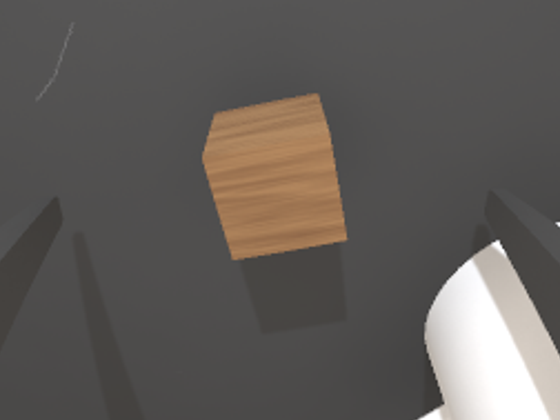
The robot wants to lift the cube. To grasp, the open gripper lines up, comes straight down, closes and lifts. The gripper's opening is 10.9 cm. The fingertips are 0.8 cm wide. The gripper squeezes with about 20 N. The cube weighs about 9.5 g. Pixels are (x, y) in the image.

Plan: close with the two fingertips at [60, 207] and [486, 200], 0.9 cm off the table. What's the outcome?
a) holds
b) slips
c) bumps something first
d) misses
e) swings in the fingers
a
